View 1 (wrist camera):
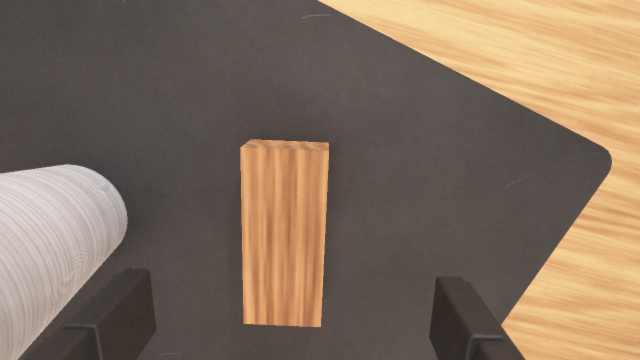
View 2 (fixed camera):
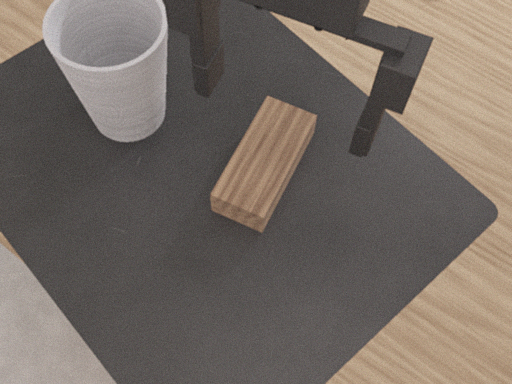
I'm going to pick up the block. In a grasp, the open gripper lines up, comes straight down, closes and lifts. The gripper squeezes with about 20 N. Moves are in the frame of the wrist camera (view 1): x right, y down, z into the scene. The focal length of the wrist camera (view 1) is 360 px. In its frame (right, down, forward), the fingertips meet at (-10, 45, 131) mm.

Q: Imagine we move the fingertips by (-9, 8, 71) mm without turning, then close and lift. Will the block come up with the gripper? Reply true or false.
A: true
